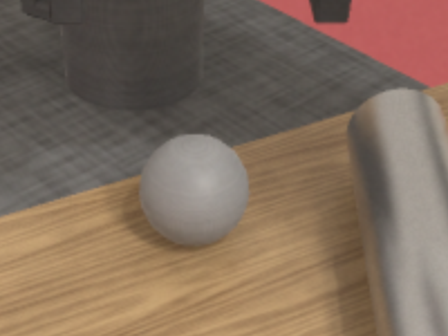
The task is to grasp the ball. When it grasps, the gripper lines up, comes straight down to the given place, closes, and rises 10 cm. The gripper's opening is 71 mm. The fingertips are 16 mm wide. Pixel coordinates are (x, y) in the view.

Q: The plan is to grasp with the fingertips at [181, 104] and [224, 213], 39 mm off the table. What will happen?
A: It slips out of the fingers as they lift.
